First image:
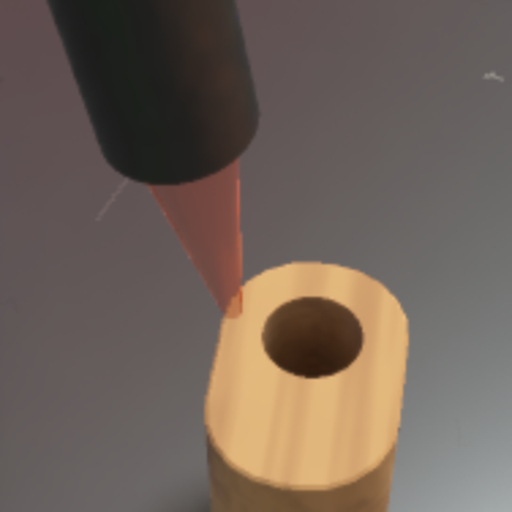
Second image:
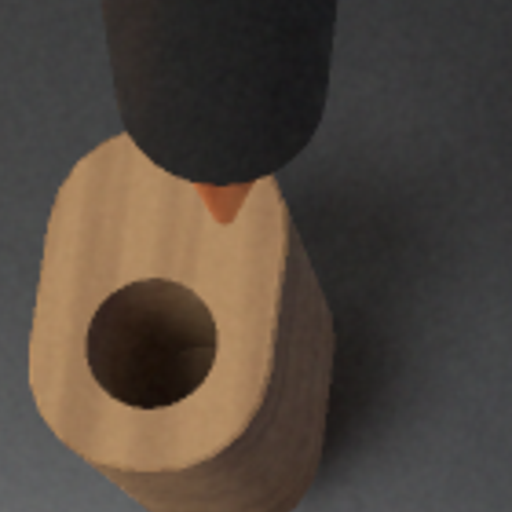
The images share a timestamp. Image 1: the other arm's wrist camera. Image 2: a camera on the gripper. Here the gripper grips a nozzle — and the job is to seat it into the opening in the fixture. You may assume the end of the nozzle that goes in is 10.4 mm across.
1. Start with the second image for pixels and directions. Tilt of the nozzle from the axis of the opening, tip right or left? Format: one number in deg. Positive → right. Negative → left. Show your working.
Tip at (224, 212)
30 mm back along its center line: (221, 77)
If it were straight, that would be at (158, 86)
The difference has a component of 62.0 px right
At about 14.29 px/mm, that's 62.0 / 14.29 = 4.3 mm
Its back end leans asin(4.3 / 30) = 8° that way, so its tip points left
Answer: -8
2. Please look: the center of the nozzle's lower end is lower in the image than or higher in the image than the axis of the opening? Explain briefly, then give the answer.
Tip at (224, 212), opening at (151, 343)
Gap along the axis ≈ 14.4 mm
Pushed straight in, it lands at (248, 259)
Its miss has a component of 80.2 px up in the image
Scale that way ≈ 10.74 px/mm
Offset = 80.2 / 10.74 = 7.5 mm
Answer: Higher
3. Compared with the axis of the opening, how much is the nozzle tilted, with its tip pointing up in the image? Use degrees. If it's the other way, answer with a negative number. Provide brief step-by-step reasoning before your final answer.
Tip at (224, 212)
30 mm back along its center line: (221, 77)
If it were straight, that would be at (158, 86)
The difference has a component of 7.2 px up in the image
At about 13.65 px/mm, that's 7.2 / 13.65 = 0.5 mm
Its back end leans asin(0.5 / 30) = 1° that way, so its tip points down in the image
Answer: -1
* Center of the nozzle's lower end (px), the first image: (232, 311)
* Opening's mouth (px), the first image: (312, 336)
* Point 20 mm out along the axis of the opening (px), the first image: (316, 224)
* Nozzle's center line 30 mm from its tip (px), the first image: (175, 112)
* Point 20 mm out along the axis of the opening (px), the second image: (105, 286)
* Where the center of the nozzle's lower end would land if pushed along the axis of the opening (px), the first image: (235, 387)
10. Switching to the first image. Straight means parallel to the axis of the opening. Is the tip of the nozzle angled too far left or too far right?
Too far right
